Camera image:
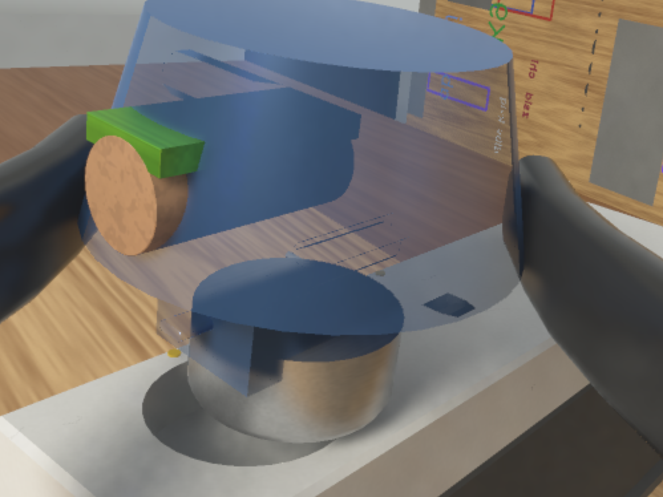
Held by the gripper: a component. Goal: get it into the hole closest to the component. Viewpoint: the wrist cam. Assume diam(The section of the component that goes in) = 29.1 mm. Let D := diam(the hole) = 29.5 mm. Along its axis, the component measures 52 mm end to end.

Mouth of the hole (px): [249, 402]

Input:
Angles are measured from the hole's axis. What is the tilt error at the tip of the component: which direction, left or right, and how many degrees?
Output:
Left, 2°

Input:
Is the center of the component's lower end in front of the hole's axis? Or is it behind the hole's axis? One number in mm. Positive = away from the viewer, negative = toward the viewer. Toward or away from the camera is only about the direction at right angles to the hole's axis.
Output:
0

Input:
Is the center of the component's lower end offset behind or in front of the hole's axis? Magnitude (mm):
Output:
0 mm
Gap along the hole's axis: 3 mm
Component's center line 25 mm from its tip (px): [310, 222]
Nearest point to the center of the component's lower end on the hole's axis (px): [250, 381]
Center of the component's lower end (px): [291, 381]
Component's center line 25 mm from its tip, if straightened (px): [303, 219]

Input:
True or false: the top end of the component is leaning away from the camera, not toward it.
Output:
False
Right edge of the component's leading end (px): [386, 387]
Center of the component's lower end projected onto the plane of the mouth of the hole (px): [289, 402]
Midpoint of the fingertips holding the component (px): [316, 182]

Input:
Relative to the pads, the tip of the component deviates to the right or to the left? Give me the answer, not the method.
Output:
Left
